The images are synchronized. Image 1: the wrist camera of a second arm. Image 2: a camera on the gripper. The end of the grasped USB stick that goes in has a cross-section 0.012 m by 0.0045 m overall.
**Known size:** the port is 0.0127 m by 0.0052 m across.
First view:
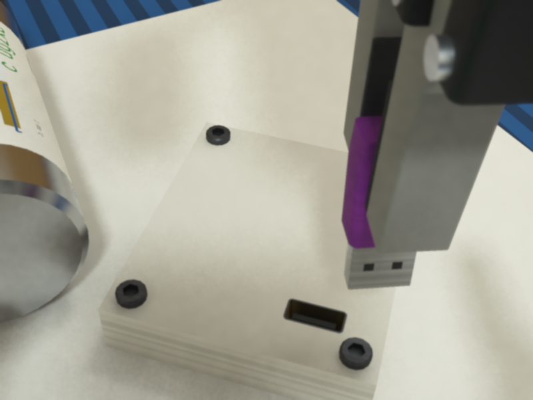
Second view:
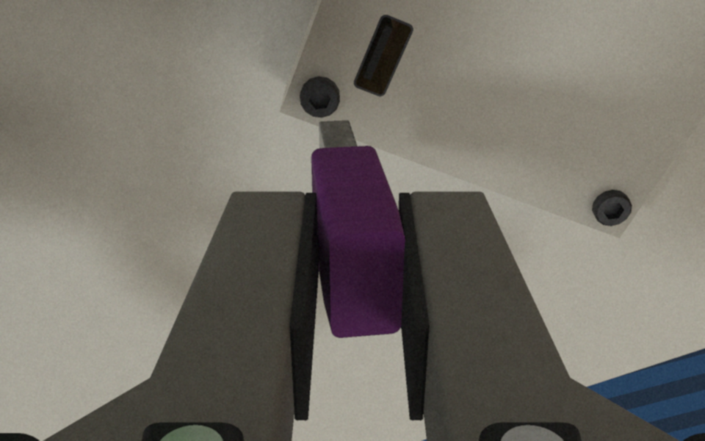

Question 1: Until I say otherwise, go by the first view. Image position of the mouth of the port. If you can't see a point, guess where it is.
[315, 315]

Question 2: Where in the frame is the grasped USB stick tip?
[376, 280]

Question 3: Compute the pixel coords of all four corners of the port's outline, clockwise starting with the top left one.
[290, 299], [346, 313], [341, 332], [284, 317]

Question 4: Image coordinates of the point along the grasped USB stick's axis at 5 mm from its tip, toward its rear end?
[379, 260]

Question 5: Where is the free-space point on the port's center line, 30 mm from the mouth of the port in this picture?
[328, 221]

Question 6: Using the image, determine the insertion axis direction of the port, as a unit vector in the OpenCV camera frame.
[-0.04, 0.71, 0.70]

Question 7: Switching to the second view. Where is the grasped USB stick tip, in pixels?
[334, 158]

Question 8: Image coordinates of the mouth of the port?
[382, 56]

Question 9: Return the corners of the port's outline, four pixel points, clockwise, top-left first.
[383, 15], [412, 27], [382, 95], [354, 84]

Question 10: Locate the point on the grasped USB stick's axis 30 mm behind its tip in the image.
[362, 267]

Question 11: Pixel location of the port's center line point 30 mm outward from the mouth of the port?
[391, 125]

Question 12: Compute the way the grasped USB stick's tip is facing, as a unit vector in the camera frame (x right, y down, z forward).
[-0.13, -0.49, 0.87]

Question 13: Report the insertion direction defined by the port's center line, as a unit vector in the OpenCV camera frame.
[0.00, -0.50, 0.87]

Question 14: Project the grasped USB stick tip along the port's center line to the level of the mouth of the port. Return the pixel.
[337, 106]

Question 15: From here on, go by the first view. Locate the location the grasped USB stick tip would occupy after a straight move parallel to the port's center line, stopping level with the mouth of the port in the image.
[361, 343]

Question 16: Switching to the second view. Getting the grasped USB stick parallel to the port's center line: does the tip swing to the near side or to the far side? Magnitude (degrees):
Near side, 0.4°

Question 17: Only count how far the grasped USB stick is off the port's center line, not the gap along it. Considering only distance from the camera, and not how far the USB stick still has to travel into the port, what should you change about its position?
Move it closer to the camera

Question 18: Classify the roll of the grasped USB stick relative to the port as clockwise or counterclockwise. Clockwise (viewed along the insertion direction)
Counterclockwise

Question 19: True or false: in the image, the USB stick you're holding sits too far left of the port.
True

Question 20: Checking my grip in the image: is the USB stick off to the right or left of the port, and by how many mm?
Left, 8 mm

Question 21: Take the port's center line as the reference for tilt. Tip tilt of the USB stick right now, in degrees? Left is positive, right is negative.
+7.2°

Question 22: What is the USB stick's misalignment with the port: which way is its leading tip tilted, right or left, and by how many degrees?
Left, 7.2 degrees

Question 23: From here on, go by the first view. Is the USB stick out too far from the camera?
No
